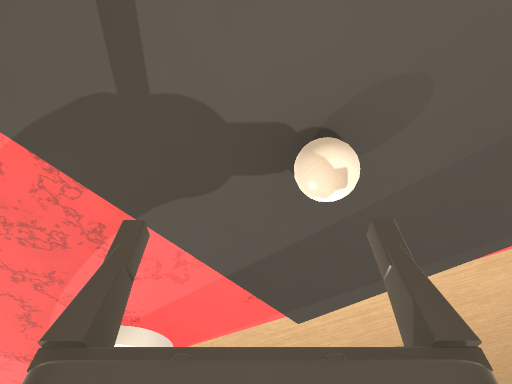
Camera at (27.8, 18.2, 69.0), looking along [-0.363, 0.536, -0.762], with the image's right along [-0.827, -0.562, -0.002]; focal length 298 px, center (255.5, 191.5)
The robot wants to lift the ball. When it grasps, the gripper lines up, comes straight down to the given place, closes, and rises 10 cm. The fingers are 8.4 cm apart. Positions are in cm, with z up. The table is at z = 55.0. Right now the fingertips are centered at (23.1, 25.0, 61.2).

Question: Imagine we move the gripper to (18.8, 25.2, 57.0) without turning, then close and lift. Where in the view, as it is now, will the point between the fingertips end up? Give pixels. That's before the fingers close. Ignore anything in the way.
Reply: (321, 202)

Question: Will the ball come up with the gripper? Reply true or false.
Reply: false
